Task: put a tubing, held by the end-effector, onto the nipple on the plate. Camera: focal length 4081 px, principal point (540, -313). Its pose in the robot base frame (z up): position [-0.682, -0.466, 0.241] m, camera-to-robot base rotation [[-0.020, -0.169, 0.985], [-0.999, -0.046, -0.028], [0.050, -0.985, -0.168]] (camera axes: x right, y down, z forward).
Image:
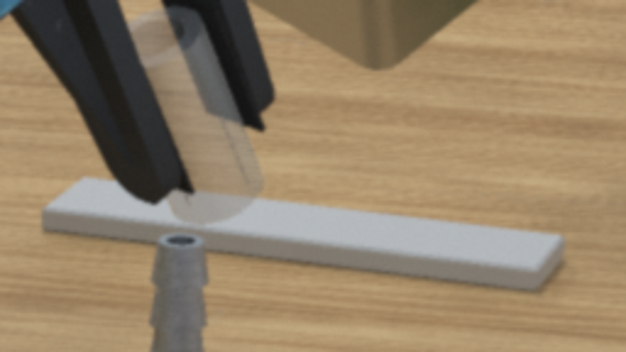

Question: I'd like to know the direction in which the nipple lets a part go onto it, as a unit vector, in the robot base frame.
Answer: [0.00, 0.00, -1.00]

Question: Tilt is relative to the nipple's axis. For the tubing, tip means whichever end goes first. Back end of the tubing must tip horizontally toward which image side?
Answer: Right

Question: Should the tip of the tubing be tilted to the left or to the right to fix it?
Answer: The tip should be tilted to the left.

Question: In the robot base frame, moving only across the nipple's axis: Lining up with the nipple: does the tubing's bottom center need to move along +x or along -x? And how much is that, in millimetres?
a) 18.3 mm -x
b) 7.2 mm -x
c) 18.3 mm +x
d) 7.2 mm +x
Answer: c

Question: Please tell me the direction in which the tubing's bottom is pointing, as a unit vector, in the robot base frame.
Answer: [0.34, -0.32, -0.88]

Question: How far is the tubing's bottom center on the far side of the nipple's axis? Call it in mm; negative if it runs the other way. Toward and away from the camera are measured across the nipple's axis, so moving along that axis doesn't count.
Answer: -18.6

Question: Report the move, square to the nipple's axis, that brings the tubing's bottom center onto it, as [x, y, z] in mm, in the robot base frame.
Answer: [18.3, 6.7, 0.0]

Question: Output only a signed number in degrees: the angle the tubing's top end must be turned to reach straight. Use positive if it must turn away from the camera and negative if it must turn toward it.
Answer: 20.0
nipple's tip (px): (181, 240)
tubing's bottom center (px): (218, 193)
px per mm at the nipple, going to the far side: 1.8
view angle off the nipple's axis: 72.4 degrees
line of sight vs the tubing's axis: 55.5 degrees
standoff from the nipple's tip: 14.0 mm
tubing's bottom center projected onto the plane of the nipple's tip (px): (214, 276)
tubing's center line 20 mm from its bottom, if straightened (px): (222, 73)
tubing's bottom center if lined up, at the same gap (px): (184, 159)
